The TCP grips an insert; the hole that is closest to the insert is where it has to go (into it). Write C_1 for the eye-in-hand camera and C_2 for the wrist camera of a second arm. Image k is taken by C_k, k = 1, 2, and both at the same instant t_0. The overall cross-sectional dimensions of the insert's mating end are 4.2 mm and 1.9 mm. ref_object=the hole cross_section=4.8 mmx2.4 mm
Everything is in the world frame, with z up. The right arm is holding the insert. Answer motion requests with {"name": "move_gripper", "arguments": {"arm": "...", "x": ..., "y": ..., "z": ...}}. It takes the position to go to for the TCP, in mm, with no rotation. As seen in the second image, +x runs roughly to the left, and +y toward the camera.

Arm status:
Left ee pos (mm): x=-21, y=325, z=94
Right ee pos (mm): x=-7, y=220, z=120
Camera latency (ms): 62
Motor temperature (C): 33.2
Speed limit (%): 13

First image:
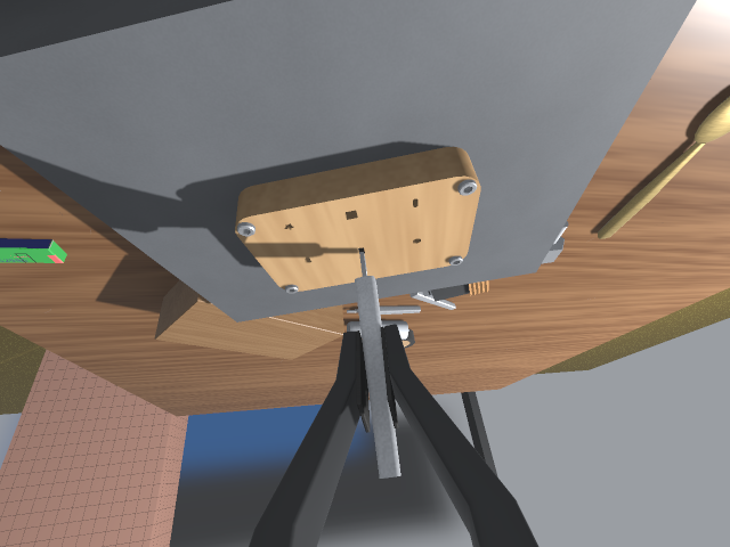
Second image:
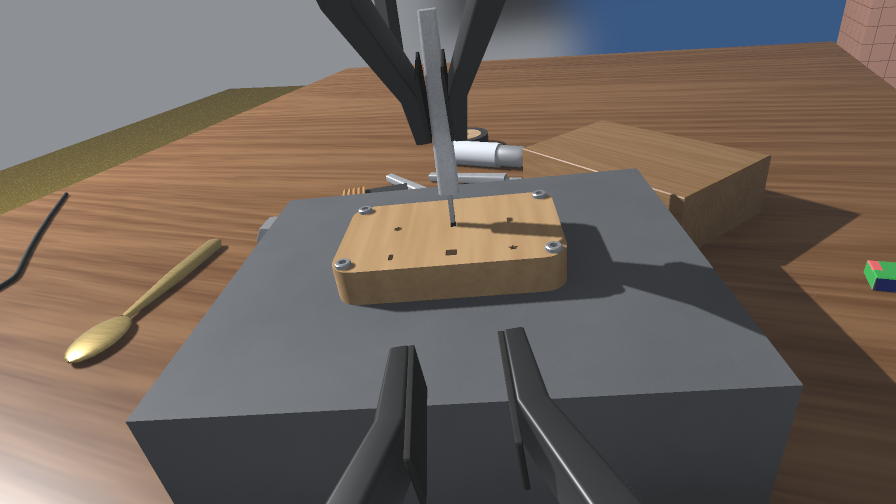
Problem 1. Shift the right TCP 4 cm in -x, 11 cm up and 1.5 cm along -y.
{"name": "move_gripper", "arguments": {"arm": "right", "x": -47, "y": 205, "z": 230}}
